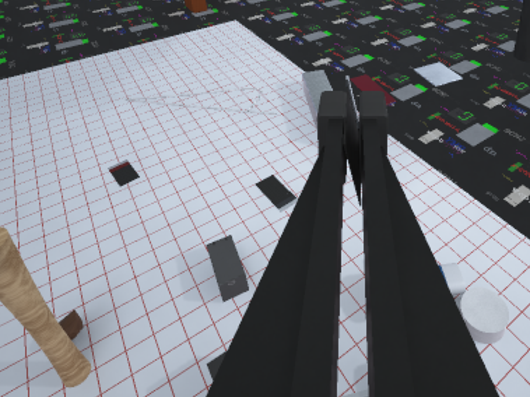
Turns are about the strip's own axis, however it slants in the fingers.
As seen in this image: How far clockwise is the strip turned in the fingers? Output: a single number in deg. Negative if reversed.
-12
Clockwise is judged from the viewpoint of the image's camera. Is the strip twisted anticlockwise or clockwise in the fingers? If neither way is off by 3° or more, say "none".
anticlockwise
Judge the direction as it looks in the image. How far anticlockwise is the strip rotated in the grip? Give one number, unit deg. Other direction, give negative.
12
